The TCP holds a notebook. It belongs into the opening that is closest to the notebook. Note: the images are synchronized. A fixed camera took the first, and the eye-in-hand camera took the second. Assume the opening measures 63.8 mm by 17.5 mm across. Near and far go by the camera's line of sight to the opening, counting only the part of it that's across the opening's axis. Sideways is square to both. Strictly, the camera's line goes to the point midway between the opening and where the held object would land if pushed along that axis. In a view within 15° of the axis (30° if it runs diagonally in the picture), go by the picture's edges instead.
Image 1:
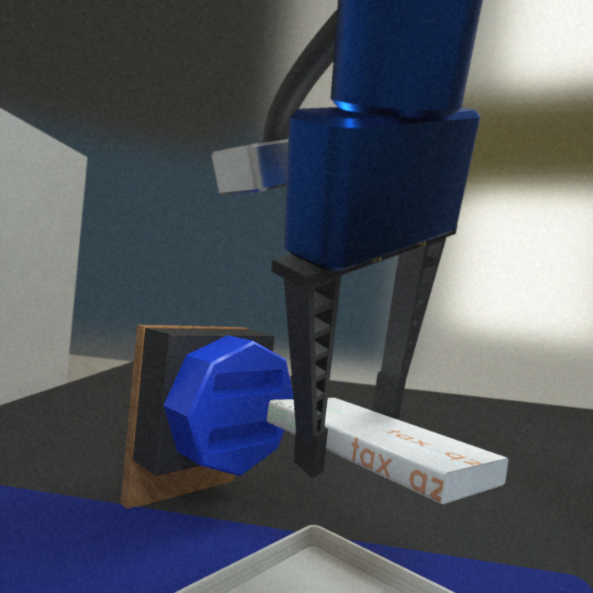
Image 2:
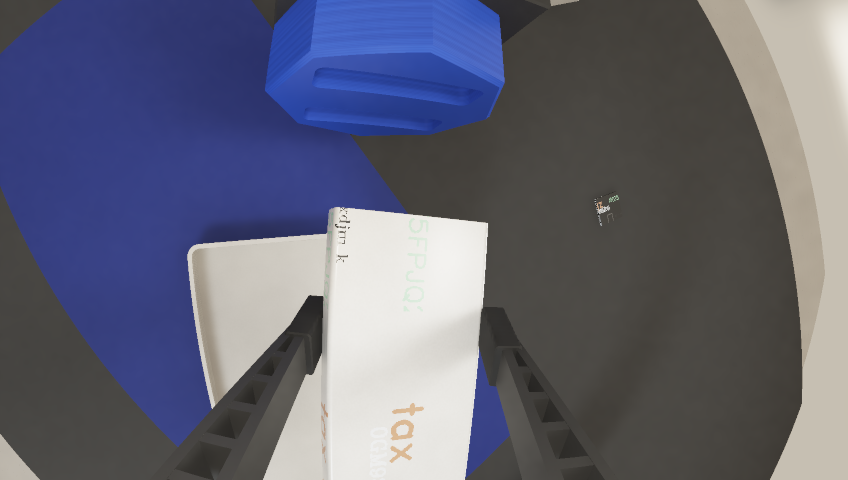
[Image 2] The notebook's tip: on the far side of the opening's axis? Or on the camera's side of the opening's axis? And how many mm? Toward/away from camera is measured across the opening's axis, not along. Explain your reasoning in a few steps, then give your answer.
Image 2: tip at [411, 216], opening at [399, 87]
Image 1: tip at [303, 409], opening at [250, 383]
Let g be the gap along the axis, d the offset away from image 2's camera, and s the offset to the right in image 2
s ≈ 4.7 mm
In image 2 it looks 47.4 mm out along the axis: 0.91 g + 0.41 d - 0.01 s = 47.4
In image 1 it looks 5.6 mm across the axis (down is positive): 0.81 d - 0.59 s = 5.6
Solving: g = 47.5 mm, d = 10.3 mm
Answer: 10.3 mm to the far side
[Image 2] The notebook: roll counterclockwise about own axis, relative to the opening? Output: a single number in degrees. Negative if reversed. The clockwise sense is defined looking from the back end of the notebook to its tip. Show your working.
Across its tip, its midline runs from [331, 208] to [479, 223]
Matched to the opening, that would run from [330, 208] to [481, 223]
So it's rolled about 3° clockwise
Answer: -3
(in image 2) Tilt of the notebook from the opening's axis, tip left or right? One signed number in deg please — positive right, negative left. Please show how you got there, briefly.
Tip at [411, 216]
50 mm back along its center line: [403, 348]
If it were straight, that would be at [411, 348]
The difference has a component of 8.6 px left
At about 2.64 px/mm, that's 8.6 / 2.64 = 3.3 mm
Its back end leans asin(3.3 / 50) = 4° that way, so its tip points right
Answer: 4
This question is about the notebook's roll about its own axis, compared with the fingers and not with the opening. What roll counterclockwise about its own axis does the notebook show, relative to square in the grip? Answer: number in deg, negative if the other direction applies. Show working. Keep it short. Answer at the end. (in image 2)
Across its tip, its midline runs from [331, 208] to [479, 223]
Square in the fingers, that would run from [331, 211] to [491, 222]
So it's rolled about 23° clockwise
Answer: -23
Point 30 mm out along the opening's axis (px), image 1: [278, 392]
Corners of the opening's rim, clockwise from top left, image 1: [215, 373], [283, 369], [281, 391], [212, 399]
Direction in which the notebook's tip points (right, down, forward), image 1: [-0.65, -0.09, 0.75]
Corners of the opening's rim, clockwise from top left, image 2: [316, 66], [487, 92], [465, 106], [310, 87]
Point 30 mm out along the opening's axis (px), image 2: [398, 165]
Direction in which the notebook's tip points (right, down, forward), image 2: [0.06, -1.00, 0.03]
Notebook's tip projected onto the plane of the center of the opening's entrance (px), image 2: [412, 97]
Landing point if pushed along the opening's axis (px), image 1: [257, 393]
